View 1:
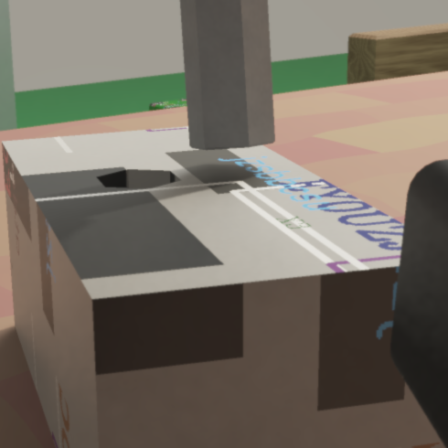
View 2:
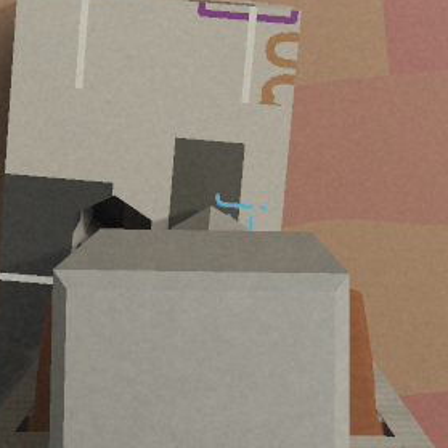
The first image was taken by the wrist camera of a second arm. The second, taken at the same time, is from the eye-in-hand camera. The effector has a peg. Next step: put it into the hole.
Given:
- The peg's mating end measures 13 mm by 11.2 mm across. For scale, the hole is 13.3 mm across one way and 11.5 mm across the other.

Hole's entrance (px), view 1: (138, 178)
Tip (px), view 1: (232, 145)
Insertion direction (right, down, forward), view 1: [0.04, 0.95, 0.30]
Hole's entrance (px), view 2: (111, 238)
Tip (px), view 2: (210, 250)
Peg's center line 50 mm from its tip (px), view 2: (206, 314)
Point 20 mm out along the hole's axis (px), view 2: (94, 278)
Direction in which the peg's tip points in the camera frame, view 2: [0.01, 0.06, 1.00]
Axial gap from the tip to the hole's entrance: 3.6 mm
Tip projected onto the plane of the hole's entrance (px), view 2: (210, 243)
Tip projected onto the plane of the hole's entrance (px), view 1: (232, 169)
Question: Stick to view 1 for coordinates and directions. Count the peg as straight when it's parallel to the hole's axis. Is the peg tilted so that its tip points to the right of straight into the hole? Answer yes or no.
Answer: yes
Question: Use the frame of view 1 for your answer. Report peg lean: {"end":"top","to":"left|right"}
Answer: {"end":"top","to":"left"}
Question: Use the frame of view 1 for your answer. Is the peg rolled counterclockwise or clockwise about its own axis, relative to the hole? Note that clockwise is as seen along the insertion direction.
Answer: Counterclockwise
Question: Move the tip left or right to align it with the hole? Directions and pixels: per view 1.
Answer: Left
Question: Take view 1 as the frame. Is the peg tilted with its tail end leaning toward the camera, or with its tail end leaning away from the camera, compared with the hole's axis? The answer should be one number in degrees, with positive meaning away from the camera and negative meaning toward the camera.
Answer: +8
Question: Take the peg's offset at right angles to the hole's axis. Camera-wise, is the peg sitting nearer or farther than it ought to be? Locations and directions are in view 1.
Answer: farther
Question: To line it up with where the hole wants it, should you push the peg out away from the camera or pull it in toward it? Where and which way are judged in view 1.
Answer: Pull in
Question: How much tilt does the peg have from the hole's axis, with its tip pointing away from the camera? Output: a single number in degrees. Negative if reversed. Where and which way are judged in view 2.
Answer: +8
